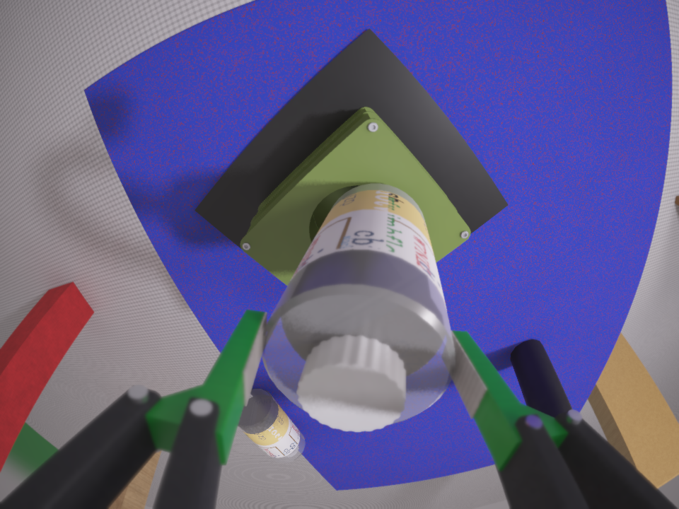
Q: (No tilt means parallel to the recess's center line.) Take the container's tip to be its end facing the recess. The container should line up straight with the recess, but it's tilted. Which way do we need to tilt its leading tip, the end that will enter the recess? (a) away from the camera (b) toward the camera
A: b
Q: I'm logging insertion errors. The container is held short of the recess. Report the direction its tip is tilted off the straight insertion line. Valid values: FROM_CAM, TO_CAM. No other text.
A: FROM_CAM
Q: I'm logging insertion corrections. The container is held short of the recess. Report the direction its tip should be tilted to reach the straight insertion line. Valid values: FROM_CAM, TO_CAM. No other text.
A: TO_CAM
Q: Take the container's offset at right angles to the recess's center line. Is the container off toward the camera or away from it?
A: toward
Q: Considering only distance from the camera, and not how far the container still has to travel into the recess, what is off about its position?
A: It is too close to the camera
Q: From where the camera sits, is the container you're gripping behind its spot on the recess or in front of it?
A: In front
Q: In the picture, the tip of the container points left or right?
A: right
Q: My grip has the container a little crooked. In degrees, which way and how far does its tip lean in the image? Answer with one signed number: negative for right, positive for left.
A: -7°
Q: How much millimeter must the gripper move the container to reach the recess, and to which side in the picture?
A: 11.4 mm to the left
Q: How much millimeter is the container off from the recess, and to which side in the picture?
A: 11.4 mm to the right
